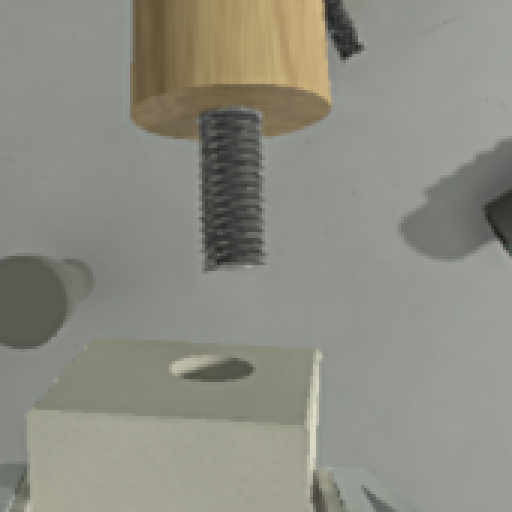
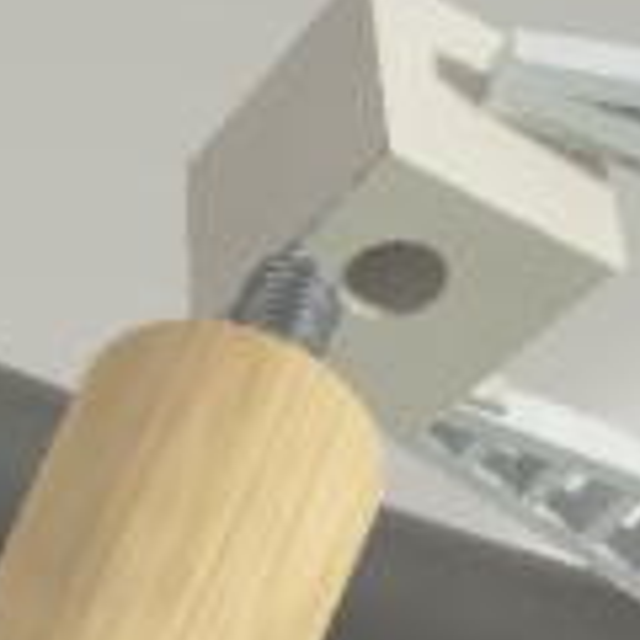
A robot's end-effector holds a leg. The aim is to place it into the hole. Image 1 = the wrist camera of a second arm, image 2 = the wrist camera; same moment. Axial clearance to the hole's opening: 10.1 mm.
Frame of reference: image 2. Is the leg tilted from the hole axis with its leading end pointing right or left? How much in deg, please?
18° right

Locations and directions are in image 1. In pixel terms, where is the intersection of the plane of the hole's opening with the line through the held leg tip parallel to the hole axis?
[233, 339]

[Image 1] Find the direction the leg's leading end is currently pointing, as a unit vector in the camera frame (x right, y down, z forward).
[0.03, 1.00, -0.04]

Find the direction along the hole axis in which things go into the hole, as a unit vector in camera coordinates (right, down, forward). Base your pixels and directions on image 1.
[0.00, 0.95, 0.31]

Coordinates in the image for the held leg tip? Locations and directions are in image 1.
[234, 273]

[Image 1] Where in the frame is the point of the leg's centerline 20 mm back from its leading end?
[230, 137]

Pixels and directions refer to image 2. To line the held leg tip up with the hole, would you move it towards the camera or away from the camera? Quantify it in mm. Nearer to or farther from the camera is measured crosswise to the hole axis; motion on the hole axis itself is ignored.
10.7 mm away

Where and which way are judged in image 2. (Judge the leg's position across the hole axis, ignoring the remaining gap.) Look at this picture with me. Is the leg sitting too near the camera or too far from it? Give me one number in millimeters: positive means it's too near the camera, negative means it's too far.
+10.7 mm

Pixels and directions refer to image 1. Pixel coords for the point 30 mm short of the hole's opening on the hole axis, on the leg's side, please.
[214, 144]

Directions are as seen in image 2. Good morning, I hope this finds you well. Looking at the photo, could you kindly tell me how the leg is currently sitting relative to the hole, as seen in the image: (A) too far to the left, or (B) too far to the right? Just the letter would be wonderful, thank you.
A

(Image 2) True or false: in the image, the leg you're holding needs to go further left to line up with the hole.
False

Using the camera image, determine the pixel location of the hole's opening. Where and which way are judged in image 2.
[393, 280]

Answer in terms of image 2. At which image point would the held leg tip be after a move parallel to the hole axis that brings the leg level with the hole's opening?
[290, 220]

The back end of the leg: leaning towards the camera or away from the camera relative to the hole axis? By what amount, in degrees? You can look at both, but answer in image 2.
10° towards

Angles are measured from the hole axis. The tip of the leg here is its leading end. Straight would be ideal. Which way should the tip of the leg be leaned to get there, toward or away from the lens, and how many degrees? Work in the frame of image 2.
Toward the lens, 10°

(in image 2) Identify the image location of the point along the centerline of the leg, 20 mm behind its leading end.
[237, 424]

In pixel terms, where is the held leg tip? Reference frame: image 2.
[295, 292]

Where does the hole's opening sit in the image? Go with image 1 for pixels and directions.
[211, 368]

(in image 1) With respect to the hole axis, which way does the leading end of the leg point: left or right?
right

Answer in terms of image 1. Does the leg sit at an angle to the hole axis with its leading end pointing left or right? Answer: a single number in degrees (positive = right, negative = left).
3

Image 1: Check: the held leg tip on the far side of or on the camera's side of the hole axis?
far side
